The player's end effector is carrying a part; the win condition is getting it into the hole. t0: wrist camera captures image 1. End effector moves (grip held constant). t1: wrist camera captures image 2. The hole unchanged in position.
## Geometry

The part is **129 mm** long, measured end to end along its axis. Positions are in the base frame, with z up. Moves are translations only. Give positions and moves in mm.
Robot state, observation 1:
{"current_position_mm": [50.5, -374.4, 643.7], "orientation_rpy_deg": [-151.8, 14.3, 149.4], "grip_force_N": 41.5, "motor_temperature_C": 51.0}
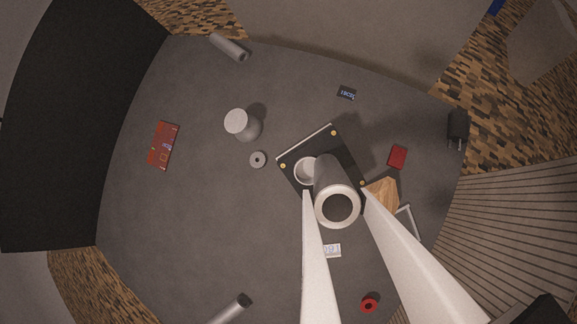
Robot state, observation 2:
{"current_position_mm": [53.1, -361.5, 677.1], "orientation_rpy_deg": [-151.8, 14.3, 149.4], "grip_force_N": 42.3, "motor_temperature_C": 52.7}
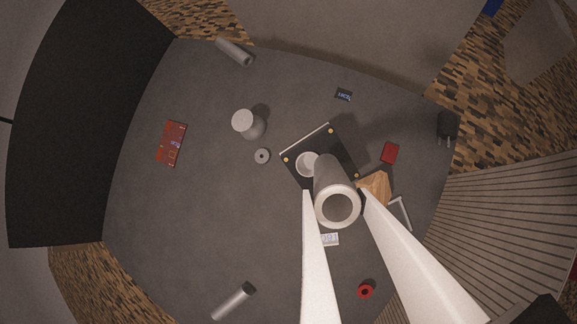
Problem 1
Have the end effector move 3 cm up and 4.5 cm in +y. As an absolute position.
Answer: [53.1, -316.5, 707.1]

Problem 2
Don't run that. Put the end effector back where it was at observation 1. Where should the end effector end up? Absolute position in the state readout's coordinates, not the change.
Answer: [50.5, -374.4, 643.7]

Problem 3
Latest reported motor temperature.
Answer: 52.7 C
